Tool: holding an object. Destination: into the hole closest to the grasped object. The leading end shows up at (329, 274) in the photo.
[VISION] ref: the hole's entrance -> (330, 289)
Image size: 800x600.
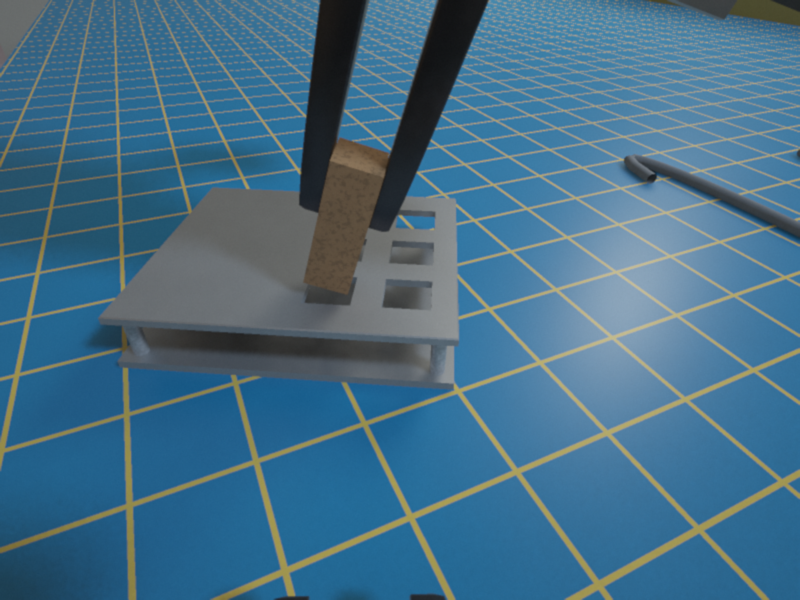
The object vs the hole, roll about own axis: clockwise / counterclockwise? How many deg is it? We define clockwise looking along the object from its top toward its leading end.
counterclockwise, 1°

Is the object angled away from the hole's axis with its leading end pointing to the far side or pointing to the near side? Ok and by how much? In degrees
far side, 8°

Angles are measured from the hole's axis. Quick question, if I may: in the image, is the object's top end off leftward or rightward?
It is off 15° rightward.

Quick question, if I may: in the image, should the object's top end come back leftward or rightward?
It should come back 15° leftward.

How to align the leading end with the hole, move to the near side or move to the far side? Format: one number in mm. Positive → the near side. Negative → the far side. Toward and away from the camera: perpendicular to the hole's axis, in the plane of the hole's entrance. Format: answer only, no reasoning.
+2.6

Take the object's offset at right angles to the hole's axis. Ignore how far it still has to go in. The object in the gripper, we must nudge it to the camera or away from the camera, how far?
To the camera, 2.6 mm.
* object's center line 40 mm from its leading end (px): (357, 168)
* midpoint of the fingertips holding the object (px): (344, 216)
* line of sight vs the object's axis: 49°
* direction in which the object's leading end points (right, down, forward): [-0.29, 0.70, 0.66]
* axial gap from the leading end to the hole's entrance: 4.3 mm
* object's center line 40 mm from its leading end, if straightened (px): (319, 156)
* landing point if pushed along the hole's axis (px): (330, 284)
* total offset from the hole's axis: 2.6 mm
